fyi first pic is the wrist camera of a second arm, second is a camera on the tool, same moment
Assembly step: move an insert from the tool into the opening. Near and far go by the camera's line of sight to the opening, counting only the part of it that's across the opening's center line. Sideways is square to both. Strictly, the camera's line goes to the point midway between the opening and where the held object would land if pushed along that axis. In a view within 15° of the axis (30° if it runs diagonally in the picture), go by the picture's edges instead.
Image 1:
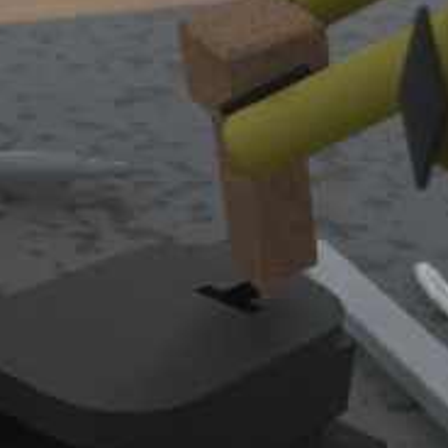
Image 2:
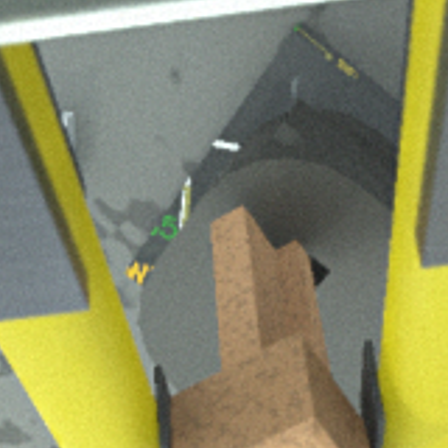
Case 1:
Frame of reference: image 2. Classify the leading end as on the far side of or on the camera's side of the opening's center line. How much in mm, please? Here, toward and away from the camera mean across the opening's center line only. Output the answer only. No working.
Camera's side, 5.0 mm
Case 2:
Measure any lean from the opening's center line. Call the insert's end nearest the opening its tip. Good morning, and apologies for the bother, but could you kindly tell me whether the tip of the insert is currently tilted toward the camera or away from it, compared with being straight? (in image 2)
Toward
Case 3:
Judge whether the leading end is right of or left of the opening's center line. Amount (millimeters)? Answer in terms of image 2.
Left, 5.1 mm
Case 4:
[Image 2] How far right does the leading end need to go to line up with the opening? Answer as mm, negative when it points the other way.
5.1
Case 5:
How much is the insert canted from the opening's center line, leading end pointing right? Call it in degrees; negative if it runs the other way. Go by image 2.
-19
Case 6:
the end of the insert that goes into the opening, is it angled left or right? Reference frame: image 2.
left
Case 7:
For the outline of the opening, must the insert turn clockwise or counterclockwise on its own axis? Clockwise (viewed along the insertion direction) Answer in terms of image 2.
Counterclockwise
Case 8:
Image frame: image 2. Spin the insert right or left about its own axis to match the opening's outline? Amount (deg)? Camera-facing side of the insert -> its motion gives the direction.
Left, 25 degrees
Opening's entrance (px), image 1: [244, 292]
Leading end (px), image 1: [280, 269]
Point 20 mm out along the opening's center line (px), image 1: [254, 197]
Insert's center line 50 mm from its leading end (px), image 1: [252, 47]
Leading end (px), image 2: [249, 246]
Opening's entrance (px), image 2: [270, 275]
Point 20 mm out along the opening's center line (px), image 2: [246, 328]
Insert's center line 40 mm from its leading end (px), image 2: [270, 416]
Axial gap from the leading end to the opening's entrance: 4.6 mm
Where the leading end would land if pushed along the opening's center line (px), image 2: [255, 236]
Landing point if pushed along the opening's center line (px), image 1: [278, 291]
